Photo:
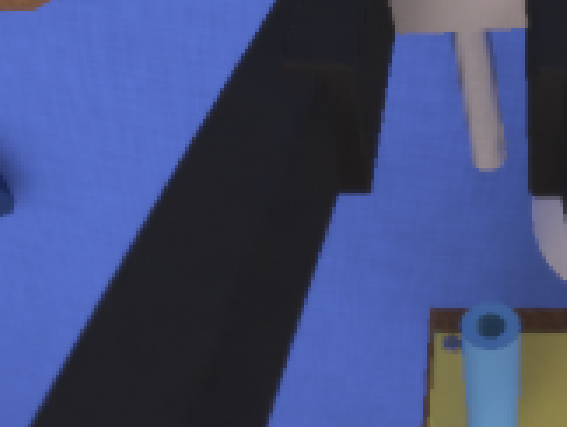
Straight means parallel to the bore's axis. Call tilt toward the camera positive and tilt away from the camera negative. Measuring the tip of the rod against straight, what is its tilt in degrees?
-6°

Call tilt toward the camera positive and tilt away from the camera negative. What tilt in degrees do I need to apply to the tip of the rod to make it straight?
+6°

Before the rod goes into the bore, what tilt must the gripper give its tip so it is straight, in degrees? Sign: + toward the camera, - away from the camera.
+6°

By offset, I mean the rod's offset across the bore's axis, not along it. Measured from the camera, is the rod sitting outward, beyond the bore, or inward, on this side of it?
Inward

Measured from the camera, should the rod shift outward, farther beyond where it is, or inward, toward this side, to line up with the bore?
Outward

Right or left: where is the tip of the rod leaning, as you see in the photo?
right
